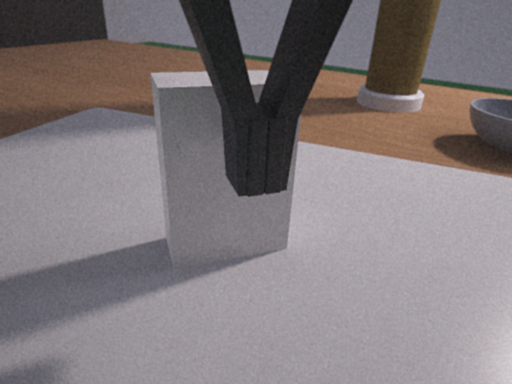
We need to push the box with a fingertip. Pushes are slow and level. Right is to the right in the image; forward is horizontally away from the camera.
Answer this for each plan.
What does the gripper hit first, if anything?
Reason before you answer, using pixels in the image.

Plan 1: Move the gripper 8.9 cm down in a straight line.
Path of the gripper's tip: [255, 182] to [248, 330]
Height above the table: 6.5 cm to -2.3 cm
After 6.6 cm, a finger hits the table at [243, 317].
Answer: The table
